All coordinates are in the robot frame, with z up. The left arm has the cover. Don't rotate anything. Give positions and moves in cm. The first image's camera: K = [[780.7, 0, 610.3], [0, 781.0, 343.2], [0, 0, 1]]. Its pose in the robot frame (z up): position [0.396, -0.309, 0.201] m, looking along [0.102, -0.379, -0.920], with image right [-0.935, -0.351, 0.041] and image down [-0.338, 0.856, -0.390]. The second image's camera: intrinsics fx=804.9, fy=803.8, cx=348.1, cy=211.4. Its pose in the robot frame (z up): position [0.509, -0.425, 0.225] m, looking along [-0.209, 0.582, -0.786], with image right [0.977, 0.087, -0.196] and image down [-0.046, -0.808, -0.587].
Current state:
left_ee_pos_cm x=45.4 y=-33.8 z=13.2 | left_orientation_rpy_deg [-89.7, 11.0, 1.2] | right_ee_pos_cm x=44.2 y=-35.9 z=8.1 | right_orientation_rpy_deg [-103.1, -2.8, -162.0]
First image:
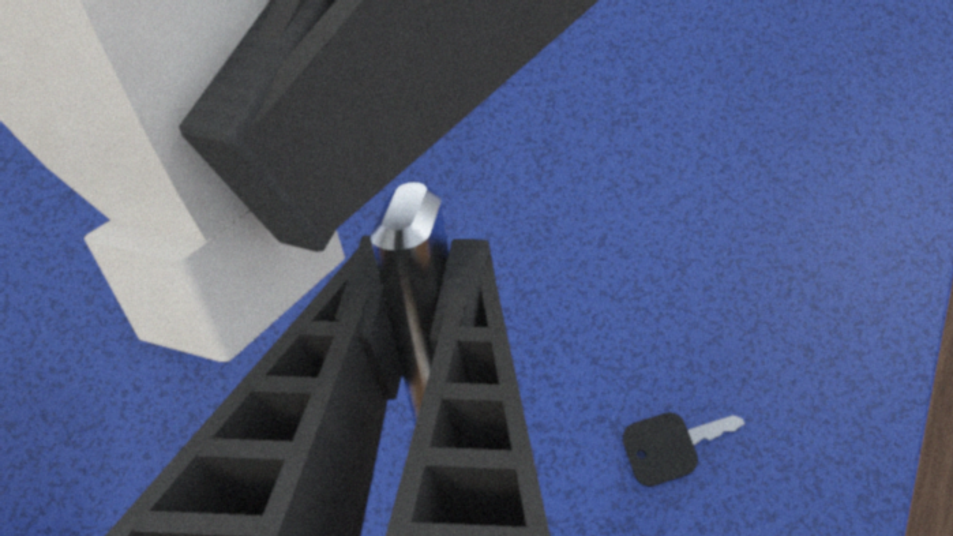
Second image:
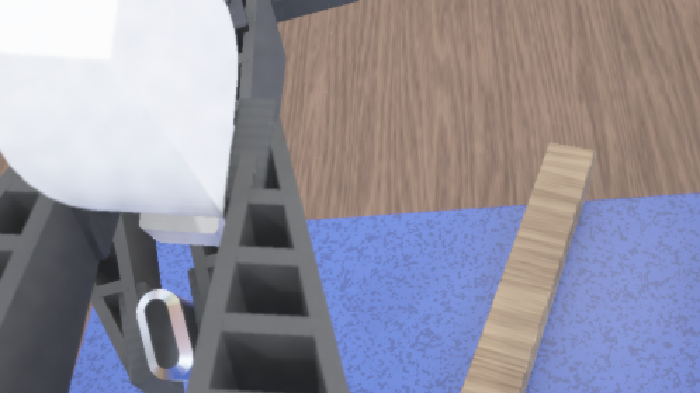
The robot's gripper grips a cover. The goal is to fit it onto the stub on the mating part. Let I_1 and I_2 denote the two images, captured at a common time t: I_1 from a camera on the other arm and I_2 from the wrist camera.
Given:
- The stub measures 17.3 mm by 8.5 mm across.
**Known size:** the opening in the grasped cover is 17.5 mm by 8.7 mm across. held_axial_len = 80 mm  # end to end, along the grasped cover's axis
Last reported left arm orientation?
[-89.7, 11.0, 1.2]
